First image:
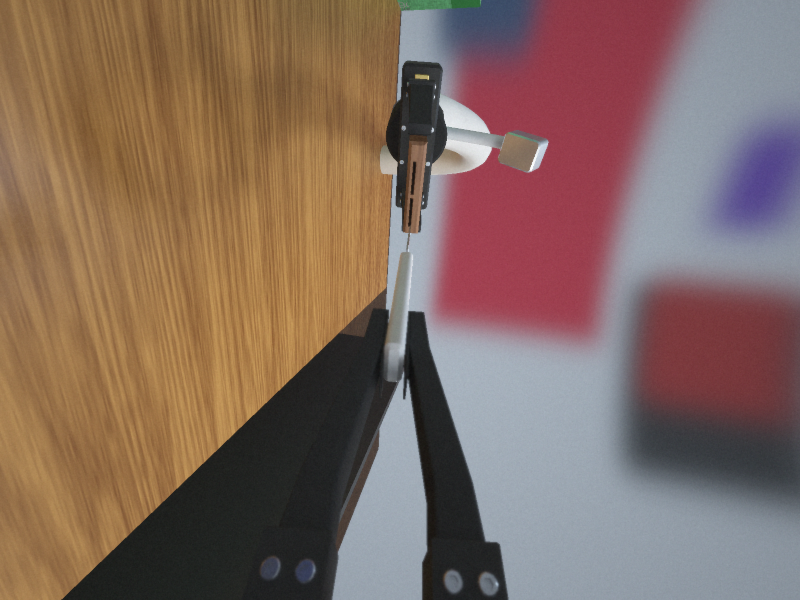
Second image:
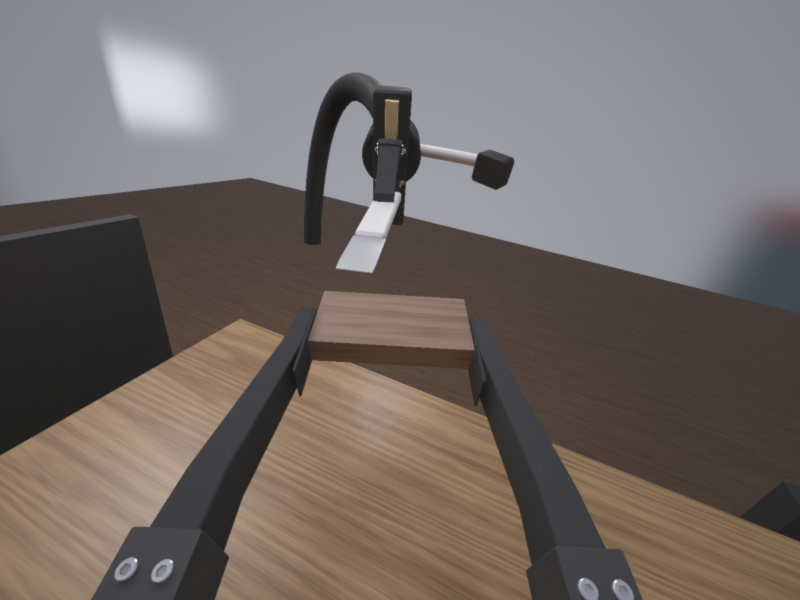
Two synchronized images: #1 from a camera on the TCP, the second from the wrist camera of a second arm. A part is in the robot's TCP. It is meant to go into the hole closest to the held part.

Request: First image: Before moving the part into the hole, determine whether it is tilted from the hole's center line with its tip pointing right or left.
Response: Right
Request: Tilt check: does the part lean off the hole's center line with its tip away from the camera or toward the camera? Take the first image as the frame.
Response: Away
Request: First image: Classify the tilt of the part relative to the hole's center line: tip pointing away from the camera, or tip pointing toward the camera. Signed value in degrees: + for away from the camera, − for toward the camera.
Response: 7
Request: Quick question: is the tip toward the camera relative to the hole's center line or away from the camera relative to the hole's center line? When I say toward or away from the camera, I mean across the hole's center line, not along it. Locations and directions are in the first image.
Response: Away
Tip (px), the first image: (409, 239)
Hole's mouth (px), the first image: (410, 213)
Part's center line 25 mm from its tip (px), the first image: (407, 253)
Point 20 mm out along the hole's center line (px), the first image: (409, 224)
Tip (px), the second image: (353, 270)
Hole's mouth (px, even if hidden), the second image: (362, 302)
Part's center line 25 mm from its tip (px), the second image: (363, 250)
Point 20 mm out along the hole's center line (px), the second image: (366, 280)
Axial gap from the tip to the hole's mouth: 28.4 mm
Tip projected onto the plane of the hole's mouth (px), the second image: (346, 300)
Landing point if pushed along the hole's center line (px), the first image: (409, 222)
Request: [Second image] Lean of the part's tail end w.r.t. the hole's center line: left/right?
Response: Right
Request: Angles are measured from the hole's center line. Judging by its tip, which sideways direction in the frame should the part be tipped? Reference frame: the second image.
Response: Right
